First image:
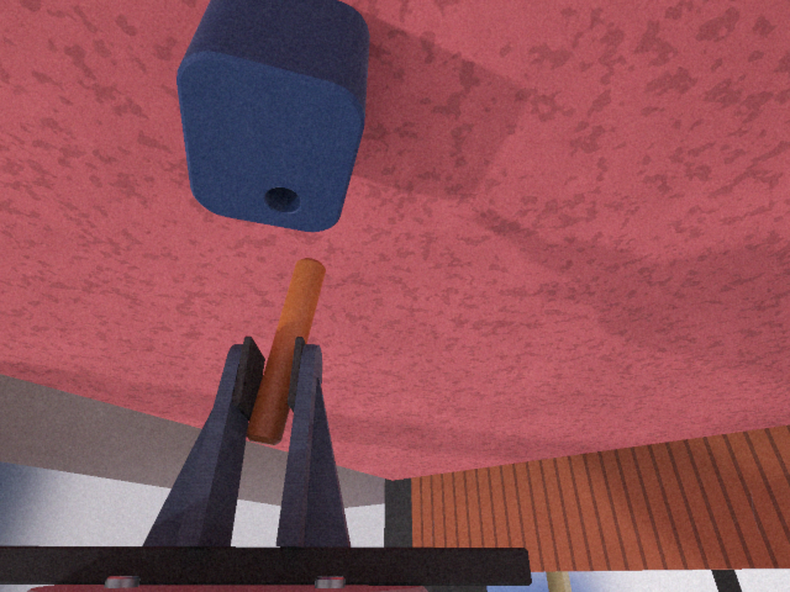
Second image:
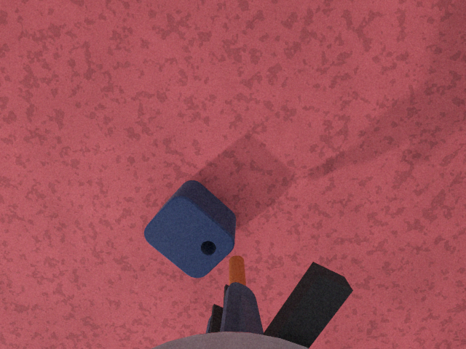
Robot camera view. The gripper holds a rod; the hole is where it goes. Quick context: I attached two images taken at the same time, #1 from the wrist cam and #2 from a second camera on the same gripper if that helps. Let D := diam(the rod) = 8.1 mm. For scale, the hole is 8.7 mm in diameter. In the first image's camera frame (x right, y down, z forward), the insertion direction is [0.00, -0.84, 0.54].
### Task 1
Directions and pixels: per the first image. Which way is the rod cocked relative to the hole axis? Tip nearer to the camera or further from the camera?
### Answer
Nearer

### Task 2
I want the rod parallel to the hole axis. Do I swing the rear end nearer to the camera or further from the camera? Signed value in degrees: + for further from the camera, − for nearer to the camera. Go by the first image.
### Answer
-11

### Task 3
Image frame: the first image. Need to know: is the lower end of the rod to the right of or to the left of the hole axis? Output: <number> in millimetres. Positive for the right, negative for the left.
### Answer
9.6

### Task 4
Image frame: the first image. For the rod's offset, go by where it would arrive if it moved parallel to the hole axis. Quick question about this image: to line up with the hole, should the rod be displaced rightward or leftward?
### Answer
It should be displaced leftward.

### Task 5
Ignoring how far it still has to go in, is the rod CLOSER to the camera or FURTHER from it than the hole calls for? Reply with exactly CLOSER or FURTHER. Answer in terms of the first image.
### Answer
FURTHER

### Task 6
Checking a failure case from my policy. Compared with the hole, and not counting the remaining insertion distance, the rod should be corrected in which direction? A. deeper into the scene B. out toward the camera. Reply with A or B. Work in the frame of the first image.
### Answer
B

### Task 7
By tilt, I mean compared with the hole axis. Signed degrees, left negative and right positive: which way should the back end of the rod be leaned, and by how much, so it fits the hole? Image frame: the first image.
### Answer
+7°

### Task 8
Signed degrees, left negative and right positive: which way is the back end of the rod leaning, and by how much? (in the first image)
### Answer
-7°
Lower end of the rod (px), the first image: (312, 263)
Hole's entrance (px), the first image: (283, 201)
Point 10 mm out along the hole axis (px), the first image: (277, 231)
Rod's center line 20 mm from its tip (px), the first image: (292, 333)
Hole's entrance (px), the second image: (208, 248)
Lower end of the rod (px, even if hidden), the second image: (236, 259)
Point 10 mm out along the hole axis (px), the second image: (206, 258)
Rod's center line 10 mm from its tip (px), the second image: (237, 274)
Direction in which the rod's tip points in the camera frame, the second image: [-0.03, -0.45, 0.89]
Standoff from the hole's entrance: 8.1 mm
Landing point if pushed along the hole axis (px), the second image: (236, 251)
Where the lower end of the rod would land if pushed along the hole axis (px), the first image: (315, 240)

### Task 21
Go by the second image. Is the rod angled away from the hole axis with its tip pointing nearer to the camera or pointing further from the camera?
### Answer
Nearer
